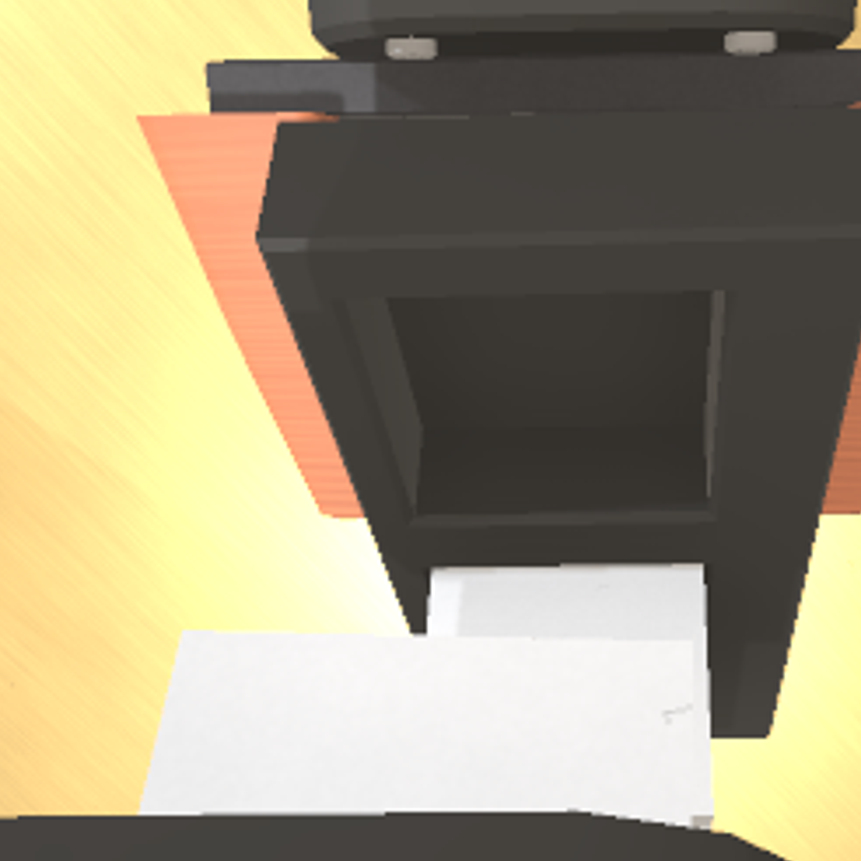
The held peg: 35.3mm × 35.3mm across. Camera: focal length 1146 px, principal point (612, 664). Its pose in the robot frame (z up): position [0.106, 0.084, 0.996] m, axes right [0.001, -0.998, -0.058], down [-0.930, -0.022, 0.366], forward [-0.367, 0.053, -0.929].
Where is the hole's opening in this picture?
(548, 425)
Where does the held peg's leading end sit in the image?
(471, 737)
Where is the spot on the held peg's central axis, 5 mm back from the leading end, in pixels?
(465, 795)
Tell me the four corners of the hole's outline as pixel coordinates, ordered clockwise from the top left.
(343, 306), (725, 298), (708, 517), (413, 522)
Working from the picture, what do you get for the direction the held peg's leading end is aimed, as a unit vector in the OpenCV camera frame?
[0.04, -0.89, 0.45]
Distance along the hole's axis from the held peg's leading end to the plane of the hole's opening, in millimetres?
41 mm
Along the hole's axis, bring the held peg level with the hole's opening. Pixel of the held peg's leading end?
(495, 356)
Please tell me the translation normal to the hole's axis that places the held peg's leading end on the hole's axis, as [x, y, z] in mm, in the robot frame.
[-8.0, -4.4, -7.3]
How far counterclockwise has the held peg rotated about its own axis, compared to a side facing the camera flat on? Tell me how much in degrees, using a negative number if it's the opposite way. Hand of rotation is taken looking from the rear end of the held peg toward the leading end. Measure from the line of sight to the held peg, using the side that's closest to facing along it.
10
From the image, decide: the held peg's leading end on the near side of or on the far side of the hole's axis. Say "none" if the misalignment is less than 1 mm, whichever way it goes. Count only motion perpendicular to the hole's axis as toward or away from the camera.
near side
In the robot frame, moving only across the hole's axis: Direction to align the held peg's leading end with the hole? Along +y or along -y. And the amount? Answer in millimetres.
4 mm -y
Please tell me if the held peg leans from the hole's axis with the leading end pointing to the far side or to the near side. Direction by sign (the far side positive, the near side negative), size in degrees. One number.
0
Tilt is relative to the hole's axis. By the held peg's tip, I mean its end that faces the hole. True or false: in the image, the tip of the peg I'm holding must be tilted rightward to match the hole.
False
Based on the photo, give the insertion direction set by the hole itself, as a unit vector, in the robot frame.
[0.66, 0.04, -0.75]
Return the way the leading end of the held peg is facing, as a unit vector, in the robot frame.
[0.66, 0.00, -0.75]
